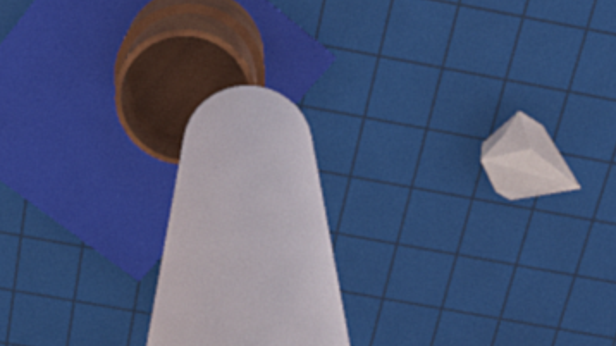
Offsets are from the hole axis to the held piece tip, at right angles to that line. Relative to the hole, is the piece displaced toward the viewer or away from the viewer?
Away from the viewer
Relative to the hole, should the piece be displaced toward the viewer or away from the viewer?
Toward the viewer
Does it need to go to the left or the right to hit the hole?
left
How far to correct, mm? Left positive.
13.2 mm
